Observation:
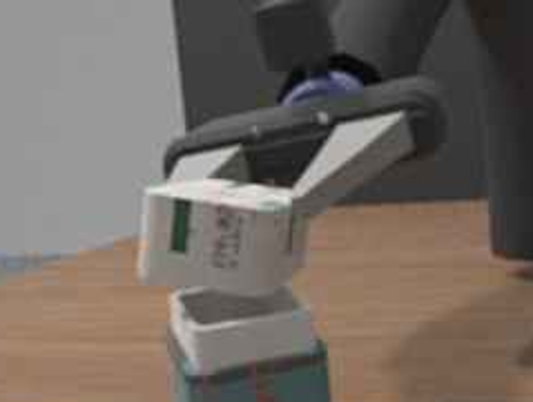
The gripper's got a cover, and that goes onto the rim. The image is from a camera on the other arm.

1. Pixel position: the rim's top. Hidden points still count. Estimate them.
(236, 301)

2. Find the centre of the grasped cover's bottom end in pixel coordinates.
(227, 270)

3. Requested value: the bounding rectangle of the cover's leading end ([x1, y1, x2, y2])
[128, 247, 308, 300]

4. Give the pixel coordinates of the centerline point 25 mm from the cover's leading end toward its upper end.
(235, 199)

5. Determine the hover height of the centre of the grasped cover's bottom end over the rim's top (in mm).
8.5 mm

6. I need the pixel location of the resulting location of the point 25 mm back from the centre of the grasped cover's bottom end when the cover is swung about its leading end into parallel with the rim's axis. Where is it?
(220, 199)

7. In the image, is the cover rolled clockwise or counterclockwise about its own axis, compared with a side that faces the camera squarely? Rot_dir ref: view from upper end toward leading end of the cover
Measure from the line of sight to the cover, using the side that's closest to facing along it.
Clockwise

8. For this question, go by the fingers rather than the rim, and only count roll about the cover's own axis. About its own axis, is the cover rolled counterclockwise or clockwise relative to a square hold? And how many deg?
Counterclockwise, 2 degrees

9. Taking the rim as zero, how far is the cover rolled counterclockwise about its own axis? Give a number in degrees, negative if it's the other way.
-31

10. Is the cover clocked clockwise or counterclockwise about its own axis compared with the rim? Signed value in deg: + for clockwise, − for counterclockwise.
31

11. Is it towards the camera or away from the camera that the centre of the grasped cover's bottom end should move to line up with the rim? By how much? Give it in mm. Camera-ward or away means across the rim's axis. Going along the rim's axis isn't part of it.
Hard to tell from this view: somewhere between 22.0 mm towards and 9.0 mm towards. A closer look or another angle would help.

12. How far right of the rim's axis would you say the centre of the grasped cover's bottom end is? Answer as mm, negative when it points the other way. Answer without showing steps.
-2.0
